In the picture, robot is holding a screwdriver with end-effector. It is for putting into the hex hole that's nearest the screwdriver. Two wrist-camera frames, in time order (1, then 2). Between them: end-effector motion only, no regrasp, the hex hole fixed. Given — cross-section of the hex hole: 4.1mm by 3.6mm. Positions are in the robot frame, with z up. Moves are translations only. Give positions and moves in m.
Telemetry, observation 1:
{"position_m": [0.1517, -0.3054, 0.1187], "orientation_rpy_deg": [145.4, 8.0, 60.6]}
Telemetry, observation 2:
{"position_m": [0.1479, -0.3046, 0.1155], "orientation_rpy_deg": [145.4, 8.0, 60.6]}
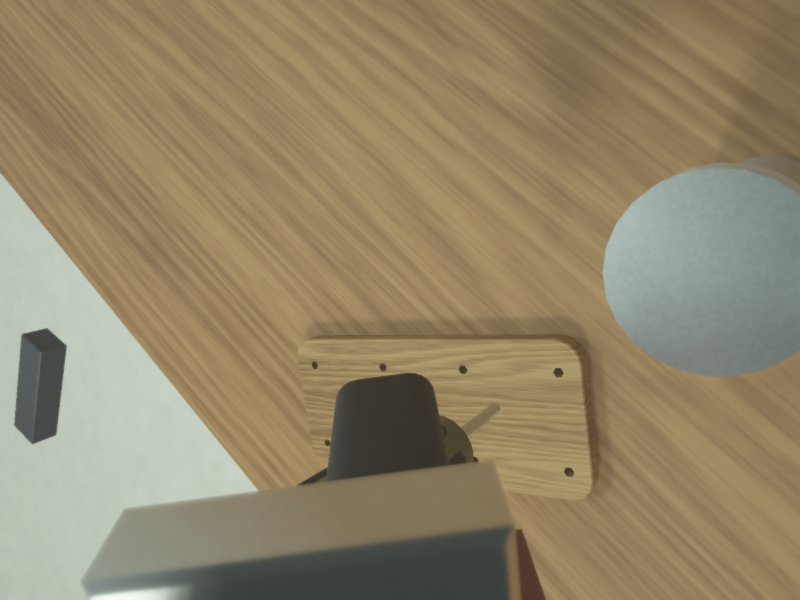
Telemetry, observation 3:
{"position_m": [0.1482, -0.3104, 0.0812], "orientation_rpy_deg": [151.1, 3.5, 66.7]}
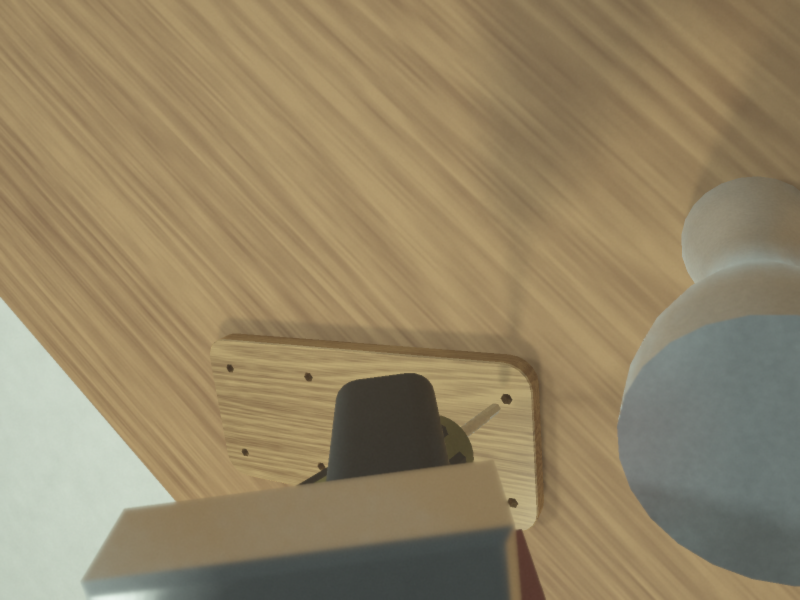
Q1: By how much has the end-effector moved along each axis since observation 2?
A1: [0.0003, -0.0058, -0.0343]

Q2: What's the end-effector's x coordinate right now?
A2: 0.1482

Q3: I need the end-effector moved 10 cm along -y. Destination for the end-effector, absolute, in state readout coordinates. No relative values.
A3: [0.1482, -0.4104, 0.0812]
